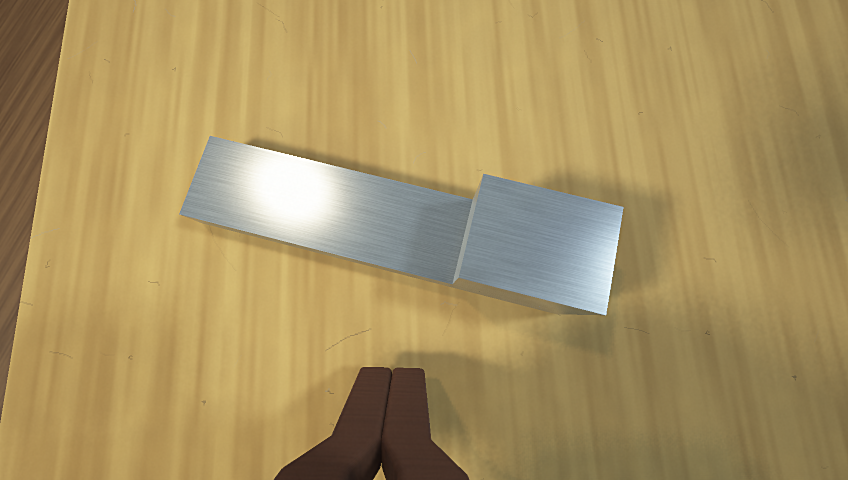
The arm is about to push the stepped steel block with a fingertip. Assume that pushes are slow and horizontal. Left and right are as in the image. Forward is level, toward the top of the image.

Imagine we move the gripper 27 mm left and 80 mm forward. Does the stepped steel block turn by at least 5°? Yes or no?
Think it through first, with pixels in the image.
The push goes from (392, 382) to (316, 137).
In the image, it goes mostly up.
The center of mass is at (428, 232).
The push's line passes left of the center of mass.
Pushing up, left of the center of mass, turns it clockwise.
Answer: Yes

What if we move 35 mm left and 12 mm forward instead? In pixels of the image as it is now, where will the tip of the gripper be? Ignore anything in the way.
(278, 341)

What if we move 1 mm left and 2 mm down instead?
(390, 381)

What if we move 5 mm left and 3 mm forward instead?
(376, 371)

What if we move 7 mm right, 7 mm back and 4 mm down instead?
(416, 405)
